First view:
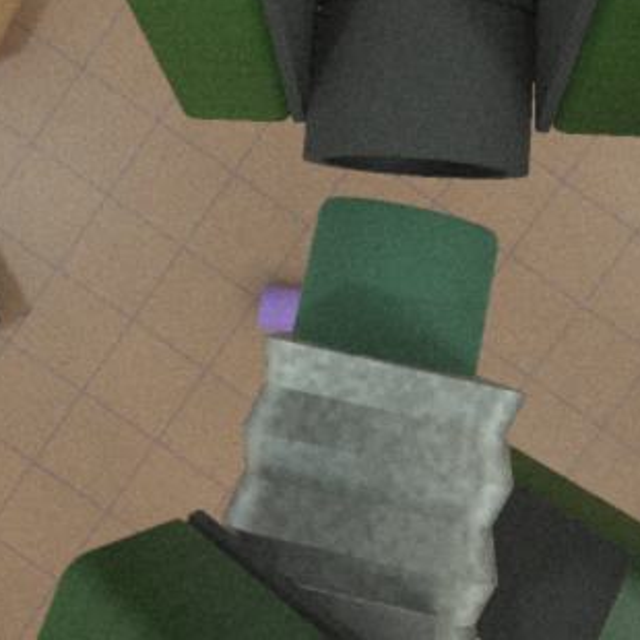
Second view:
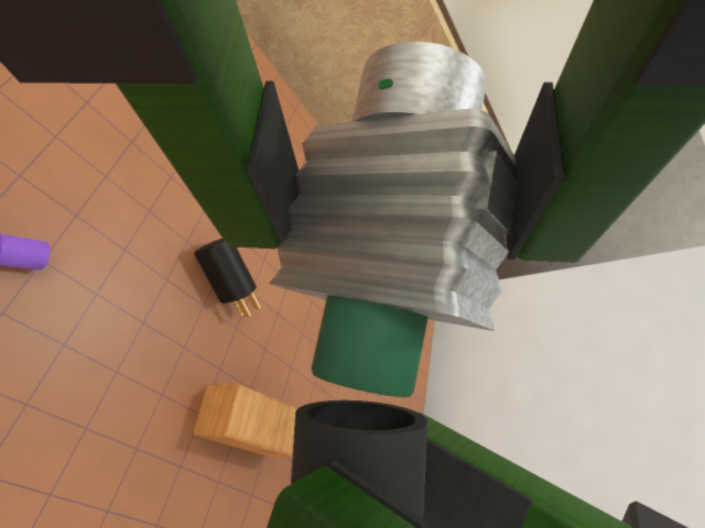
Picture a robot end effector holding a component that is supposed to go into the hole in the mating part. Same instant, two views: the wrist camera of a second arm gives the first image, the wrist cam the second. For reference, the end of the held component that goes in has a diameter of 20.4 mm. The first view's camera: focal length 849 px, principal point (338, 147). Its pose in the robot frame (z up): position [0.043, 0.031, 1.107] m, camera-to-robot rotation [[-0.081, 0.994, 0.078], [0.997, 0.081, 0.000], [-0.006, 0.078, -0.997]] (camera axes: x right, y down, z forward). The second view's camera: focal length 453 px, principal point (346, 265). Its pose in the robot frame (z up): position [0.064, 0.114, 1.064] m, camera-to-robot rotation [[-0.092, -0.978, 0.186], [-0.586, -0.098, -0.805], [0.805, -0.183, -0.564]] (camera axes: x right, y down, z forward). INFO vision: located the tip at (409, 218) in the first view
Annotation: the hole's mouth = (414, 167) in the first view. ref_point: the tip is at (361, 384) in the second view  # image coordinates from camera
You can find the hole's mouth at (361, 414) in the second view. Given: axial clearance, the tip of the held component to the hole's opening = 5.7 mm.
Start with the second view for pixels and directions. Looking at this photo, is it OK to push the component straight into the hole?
Not yet. Swing the component's tail end 9° left and 3° toward the camera, pivoting on its tip. Then guide it straight in.

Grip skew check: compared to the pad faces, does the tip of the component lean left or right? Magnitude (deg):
8° left
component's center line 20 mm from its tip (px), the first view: (373, 399)
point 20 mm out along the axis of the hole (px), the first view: (401, 348)
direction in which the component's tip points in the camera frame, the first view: [0.21, -0.96, 0.20]
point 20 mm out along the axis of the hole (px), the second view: (366, 310)
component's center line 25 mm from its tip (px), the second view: (386, 259)
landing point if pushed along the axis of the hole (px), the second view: (359, 414)
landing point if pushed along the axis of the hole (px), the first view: (413, 167)

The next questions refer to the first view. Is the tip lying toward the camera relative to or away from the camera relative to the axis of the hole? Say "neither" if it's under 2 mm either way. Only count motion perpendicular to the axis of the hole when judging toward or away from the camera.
neither

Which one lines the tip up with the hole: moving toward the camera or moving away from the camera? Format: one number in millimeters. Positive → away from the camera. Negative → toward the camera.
-0.4
